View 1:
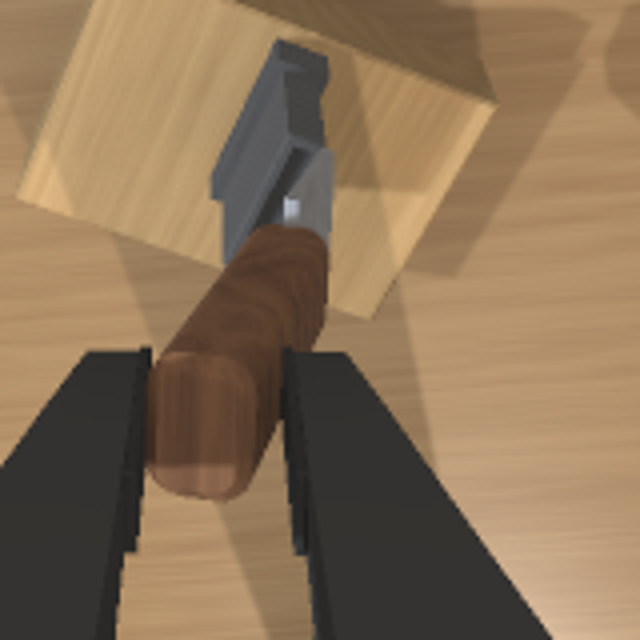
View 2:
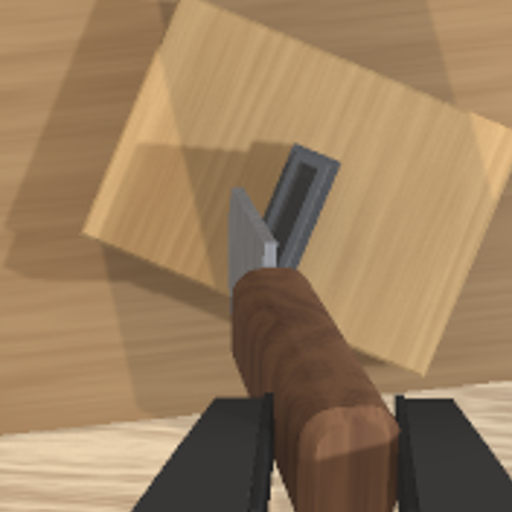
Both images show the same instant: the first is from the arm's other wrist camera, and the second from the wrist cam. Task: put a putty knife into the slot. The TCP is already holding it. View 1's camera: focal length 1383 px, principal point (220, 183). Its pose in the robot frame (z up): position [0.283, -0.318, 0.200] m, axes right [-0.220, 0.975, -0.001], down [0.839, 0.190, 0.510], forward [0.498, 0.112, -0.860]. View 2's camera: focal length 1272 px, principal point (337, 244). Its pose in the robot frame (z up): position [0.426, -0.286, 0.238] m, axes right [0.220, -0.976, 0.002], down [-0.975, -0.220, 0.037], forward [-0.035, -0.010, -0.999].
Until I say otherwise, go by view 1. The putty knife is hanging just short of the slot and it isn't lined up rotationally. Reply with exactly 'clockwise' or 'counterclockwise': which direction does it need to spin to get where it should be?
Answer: clockwise

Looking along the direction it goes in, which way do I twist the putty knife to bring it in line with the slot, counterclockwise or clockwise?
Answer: Twist it 22° clockwise.

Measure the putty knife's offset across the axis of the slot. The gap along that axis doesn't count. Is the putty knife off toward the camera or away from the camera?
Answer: toward the camera

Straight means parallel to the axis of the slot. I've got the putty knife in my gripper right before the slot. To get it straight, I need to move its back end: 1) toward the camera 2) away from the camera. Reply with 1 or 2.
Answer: 2

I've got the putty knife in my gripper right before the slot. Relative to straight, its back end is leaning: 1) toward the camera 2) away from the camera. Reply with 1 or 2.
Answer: 1

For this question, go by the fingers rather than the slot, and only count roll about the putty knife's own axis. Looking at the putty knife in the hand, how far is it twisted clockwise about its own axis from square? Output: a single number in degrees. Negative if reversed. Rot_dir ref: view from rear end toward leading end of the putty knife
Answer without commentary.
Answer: 2
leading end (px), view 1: (329, 207)
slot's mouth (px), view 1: (273, 208)
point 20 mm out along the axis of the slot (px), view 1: (276, 266)
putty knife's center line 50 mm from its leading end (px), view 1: (280, 290)
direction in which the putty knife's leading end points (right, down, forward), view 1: [0.23, -0.24, 0.94]
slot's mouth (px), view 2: (282, 227)
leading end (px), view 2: (230, 239)
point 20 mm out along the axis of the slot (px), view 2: (278, 230)
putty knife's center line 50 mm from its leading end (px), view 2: (275, 328)
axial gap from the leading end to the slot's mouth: 3 mm
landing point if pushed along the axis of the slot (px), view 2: (231, 239)
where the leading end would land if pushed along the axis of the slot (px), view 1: (328, 198)
